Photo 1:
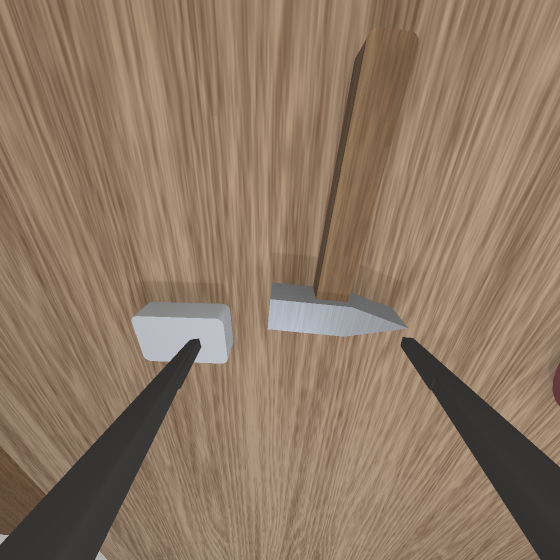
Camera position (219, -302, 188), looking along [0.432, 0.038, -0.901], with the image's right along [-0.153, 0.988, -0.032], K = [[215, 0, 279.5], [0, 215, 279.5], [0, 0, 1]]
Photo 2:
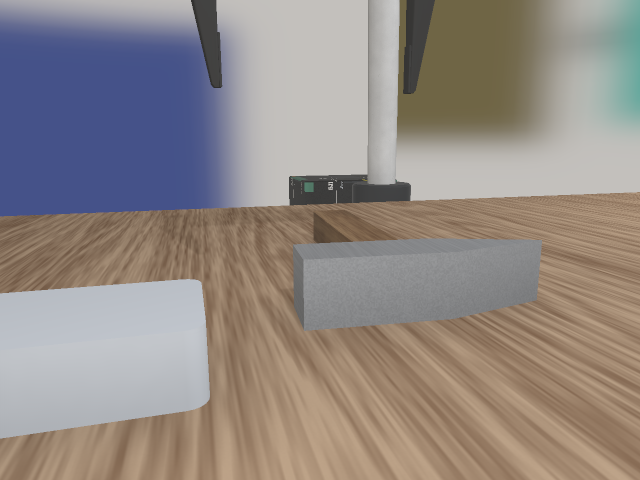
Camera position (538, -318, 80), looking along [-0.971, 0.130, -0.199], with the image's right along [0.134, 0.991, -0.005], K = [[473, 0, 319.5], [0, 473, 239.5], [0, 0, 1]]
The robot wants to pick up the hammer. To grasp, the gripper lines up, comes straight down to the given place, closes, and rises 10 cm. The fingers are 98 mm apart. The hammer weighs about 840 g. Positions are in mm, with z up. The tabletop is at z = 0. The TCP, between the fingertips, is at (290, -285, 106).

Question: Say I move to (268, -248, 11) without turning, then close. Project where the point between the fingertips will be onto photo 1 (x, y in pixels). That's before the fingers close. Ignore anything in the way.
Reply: (340, 250)

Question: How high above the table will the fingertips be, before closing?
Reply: 11 mm

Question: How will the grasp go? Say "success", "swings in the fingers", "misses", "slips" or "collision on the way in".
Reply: swings in the fingers

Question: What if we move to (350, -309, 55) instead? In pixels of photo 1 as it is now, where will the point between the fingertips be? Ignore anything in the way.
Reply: (252, 350)

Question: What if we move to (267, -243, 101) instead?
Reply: (394, 310)

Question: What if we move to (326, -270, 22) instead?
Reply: (302, 310)

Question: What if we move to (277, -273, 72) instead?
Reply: (318, 289)
